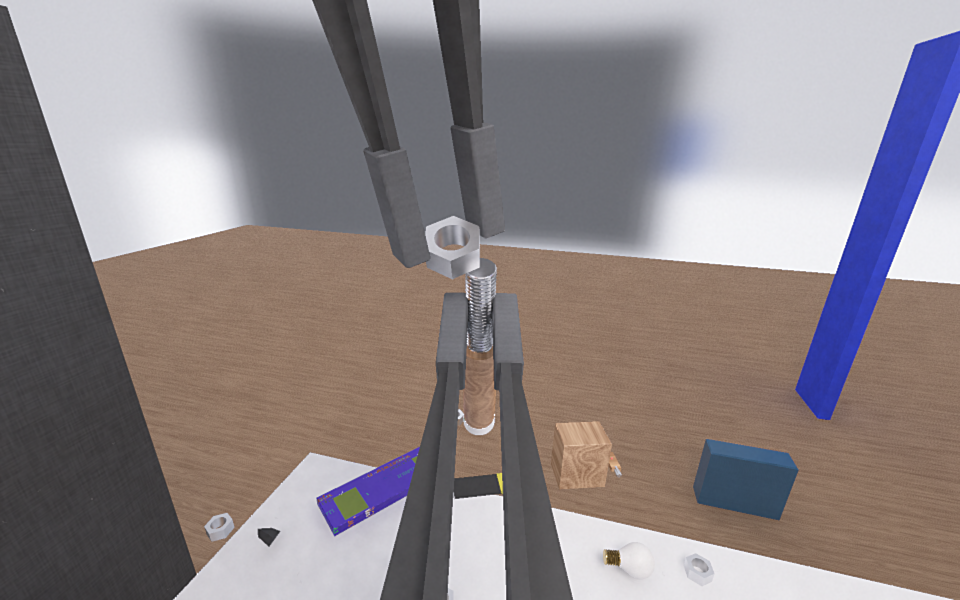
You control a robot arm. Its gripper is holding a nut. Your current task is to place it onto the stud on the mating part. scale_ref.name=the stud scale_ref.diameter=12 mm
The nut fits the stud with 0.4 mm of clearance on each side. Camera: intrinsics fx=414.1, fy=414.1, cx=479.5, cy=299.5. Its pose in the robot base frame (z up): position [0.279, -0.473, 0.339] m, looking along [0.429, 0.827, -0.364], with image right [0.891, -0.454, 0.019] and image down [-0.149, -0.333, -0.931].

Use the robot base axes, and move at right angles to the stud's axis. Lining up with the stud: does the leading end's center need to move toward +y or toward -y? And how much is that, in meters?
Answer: 0.0080 m -y
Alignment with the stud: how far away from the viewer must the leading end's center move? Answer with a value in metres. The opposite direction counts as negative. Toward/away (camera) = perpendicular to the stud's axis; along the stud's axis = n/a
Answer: -0.0046
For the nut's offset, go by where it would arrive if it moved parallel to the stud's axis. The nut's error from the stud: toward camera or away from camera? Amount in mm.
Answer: Away from camera, 4.6 mm.
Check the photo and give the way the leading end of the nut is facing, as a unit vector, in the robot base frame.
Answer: [0.27, 0.46, -0.84]
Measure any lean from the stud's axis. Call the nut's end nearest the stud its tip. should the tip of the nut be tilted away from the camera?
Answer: no
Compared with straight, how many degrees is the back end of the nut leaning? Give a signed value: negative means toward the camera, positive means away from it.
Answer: -7.5°
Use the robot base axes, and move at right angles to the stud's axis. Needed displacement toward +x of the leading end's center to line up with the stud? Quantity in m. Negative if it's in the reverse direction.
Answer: 0.0073
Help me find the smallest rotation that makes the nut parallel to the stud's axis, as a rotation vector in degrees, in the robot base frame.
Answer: [-6, 5, 0]
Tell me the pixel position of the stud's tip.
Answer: [480, 267]
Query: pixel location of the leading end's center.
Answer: [453, 256]
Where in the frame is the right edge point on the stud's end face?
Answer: [496, 267]
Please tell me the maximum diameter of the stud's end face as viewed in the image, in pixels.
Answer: 31
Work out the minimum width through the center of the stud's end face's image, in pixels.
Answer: 21
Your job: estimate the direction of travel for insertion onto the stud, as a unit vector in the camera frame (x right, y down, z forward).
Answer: [-0.01, 0.69, 0.72]
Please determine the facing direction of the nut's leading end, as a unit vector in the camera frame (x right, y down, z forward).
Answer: [0.02, 0.59, 0.81]
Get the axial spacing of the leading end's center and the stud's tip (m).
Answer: 0.0016
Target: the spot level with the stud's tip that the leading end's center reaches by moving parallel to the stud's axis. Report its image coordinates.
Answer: [454, 259]
